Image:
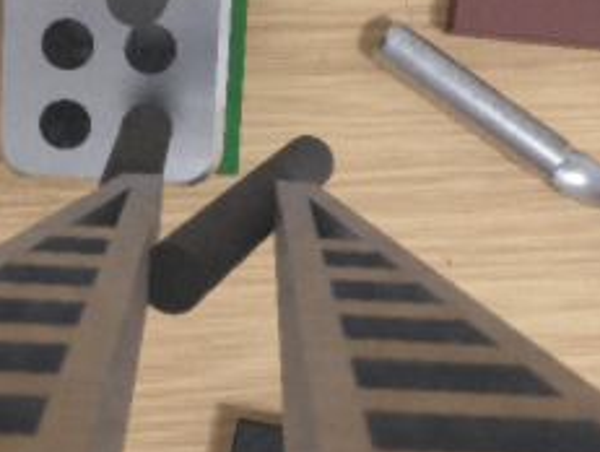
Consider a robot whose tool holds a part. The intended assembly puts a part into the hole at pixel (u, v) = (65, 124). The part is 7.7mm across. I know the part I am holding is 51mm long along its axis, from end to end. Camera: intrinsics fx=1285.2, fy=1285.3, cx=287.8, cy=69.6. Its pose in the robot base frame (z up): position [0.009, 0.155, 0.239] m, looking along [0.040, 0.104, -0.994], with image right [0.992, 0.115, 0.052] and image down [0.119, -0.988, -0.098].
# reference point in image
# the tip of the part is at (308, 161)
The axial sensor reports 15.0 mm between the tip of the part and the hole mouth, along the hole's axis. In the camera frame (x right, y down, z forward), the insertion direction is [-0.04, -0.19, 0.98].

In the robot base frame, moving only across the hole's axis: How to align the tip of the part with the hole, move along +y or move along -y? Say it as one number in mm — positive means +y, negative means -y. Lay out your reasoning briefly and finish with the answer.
Move right ≈ -36.3 mm, along [0.99, 0.12, 0.02]
Move toward the bottom of the picture ≈ -2.1 mm, along [0.12, -0.95, -0.29]
y: -36.3 × 0.12 + -2.1 × -0.95 = -2.4 mm
Answer: -2.4
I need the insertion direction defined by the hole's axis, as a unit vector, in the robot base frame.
[-0.02, 0.29, -0.96]
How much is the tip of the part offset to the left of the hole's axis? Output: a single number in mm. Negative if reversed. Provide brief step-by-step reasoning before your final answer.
Leading end at (308, 161), hole at (65, 124)
Gap along the axis ≈ 15.0 mm
Pushed straight in, it lands at (303, 135)
Its miss has a component of 237.8 px right
Scale that way ≈ 6.56 px/mm
Offset = 237.8 / 6.56 = 36.3 mm
Answer: -36.3
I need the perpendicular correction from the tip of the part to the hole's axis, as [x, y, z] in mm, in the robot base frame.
[-36.2, -2.6, 0.0]
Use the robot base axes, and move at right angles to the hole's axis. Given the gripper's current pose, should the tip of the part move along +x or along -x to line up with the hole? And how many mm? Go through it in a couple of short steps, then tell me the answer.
Move right ≈ -36.3 mm, along [0.99, 0.12, 0.02]
Move toward the bottom of the picture ≈ -2.1 mm, along [0.12, -0.95, -0.29]
x: -36.3 × 0.99 + -2.1 × 0.12 = -36.2 mm
Answer: 36.2 mm -x
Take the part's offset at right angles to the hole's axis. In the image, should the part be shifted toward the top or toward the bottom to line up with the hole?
Toward the top
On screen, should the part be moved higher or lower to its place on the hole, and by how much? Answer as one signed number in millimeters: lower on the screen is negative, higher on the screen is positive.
+2.1 mm
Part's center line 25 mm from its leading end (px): (251, 210)
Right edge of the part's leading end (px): (334, 163)
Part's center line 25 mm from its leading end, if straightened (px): (318, 215)
